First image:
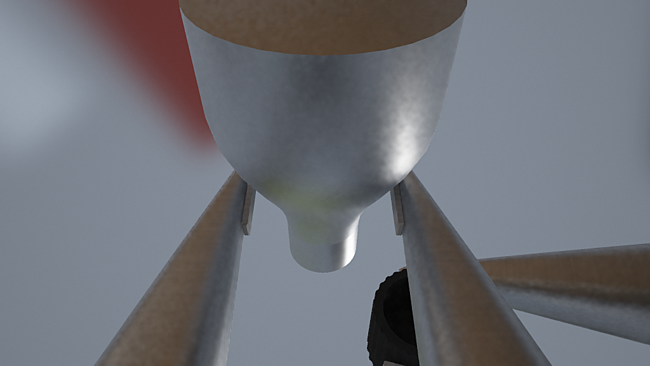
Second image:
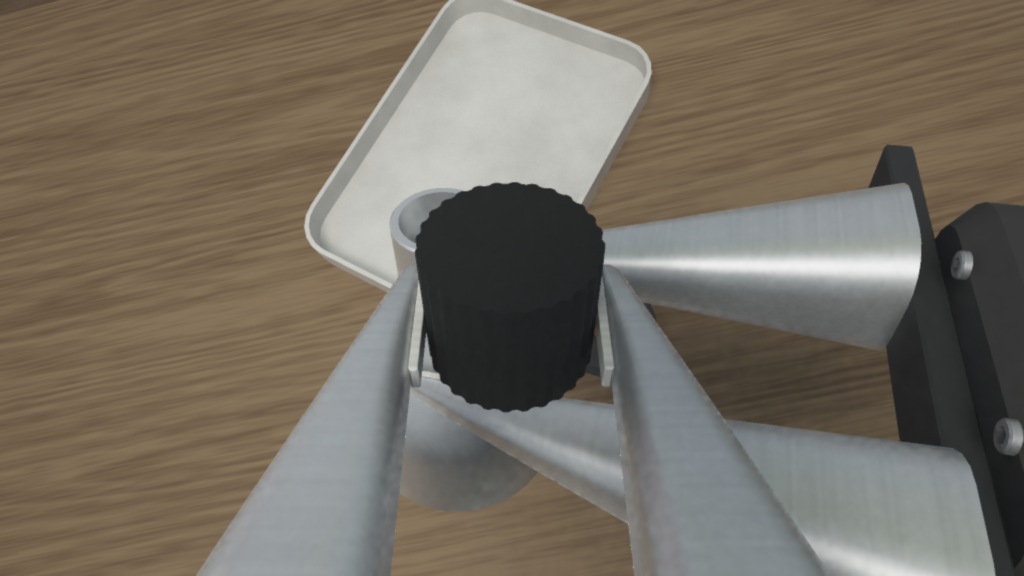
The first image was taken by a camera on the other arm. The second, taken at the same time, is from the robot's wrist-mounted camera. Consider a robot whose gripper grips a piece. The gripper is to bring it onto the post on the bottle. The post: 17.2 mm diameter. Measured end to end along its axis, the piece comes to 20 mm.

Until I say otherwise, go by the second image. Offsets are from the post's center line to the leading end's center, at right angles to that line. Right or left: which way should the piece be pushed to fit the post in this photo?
It should be pushed to the left.
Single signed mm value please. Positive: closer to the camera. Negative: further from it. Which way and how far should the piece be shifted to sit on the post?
-27.8
